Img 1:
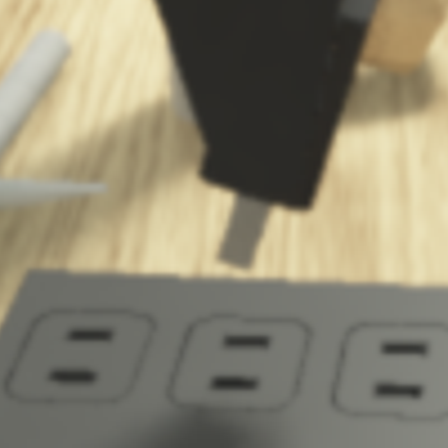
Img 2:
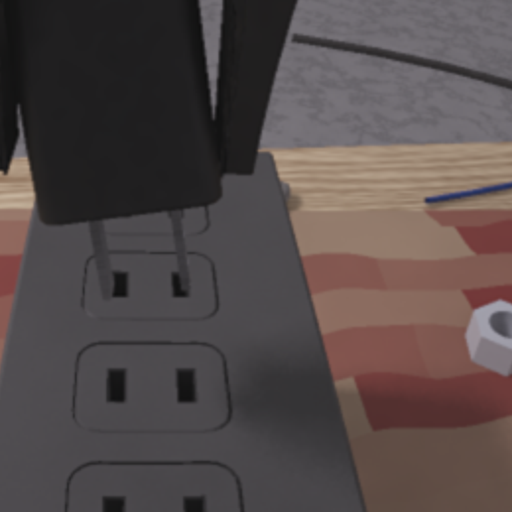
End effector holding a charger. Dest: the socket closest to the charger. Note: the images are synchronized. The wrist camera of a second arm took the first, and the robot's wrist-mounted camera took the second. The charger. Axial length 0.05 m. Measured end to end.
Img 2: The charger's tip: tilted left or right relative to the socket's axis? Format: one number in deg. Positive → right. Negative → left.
9
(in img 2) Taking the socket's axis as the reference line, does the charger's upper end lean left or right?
left
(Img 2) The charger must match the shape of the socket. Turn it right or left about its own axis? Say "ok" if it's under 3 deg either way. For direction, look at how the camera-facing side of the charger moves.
ok
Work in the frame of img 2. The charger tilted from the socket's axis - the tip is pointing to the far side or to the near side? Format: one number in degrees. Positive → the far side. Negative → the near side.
-17
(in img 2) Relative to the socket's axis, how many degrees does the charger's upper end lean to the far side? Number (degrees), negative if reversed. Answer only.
17
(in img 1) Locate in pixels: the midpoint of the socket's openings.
(240, 362)
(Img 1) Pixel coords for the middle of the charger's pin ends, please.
(238, 251)
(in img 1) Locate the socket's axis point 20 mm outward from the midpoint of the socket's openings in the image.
(235, 266)
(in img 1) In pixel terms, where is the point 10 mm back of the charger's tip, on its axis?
(254, 200)
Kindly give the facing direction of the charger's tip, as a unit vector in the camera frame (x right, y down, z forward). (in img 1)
[-0.30, 0.91, 0.30]
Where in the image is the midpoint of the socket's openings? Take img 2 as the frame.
(151, 385)
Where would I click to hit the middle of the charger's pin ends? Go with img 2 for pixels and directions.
(147, 288)
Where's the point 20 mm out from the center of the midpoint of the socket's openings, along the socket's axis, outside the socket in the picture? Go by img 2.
(152, 303)
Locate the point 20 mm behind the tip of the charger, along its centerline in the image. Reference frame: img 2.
(128, 170)
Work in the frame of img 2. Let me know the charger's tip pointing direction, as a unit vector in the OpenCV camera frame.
[0.12, 0.96, 0.27]
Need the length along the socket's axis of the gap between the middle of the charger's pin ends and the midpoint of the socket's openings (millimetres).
22.6
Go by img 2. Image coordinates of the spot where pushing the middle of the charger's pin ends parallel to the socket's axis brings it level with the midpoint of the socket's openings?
(146, 382)
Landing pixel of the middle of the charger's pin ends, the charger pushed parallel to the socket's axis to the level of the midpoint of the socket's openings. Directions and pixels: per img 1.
(244, 359)
